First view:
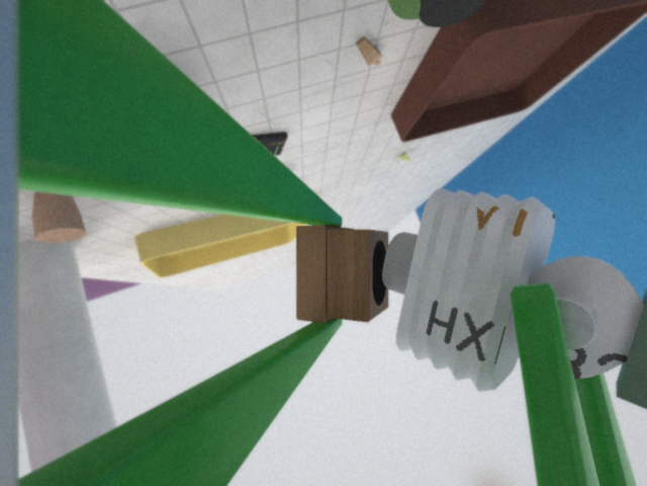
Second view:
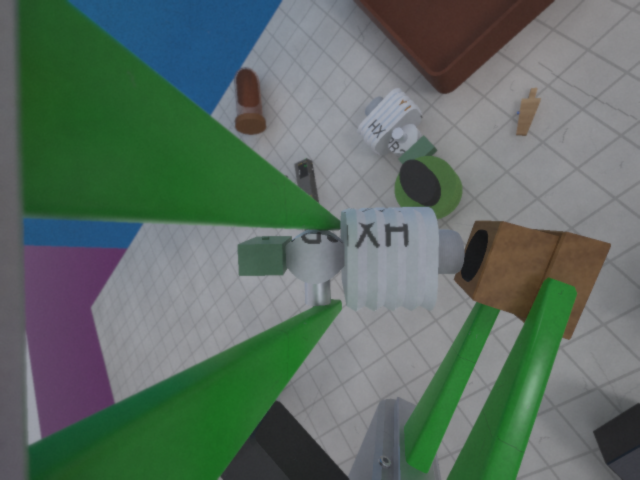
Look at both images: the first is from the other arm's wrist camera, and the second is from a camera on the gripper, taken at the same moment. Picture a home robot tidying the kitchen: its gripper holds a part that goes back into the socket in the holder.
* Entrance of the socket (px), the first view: [380, 272]
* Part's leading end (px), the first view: [396, 260]
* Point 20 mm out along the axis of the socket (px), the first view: [447, 275]
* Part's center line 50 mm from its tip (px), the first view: [612, 324]
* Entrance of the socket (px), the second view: [473, 255]
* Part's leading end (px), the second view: [452, 251]
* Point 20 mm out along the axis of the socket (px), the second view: [408, 235]
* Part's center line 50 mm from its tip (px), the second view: [297, 253]
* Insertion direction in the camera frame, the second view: [0.93, 0.30, -0.21]
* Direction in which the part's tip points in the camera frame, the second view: [1.00, -0.02, -0.03]
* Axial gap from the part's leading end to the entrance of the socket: 5.3 mm
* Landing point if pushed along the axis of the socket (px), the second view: [469, 256]
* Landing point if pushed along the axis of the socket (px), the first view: [379, 260]
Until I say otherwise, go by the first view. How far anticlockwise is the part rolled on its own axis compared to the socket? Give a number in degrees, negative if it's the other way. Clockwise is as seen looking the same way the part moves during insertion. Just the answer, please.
-0.4
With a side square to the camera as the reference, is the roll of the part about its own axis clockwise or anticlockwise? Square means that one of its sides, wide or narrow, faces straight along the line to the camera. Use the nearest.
Anticlockwise
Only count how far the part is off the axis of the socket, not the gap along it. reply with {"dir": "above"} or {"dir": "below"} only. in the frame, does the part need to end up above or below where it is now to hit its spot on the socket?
{"dir": "below"}
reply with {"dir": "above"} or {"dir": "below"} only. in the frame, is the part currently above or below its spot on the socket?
{"dir": "above"}
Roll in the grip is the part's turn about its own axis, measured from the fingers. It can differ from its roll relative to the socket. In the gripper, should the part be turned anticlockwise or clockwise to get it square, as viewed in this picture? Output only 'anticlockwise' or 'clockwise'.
anticlockwise
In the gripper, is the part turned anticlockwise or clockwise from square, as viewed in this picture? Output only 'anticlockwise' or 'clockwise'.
clockwise
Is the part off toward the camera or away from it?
toward
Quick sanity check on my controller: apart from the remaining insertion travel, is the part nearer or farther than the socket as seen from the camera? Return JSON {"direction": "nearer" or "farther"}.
{"direction": "nearer"}
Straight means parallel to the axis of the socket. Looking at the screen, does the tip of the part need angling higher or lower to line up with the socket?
Lower
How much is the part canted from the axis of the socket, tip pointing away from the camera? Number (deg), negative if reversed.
16.8
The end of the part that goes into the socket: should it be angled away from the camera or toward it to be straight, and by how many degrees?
Toward the camera, 16.8°
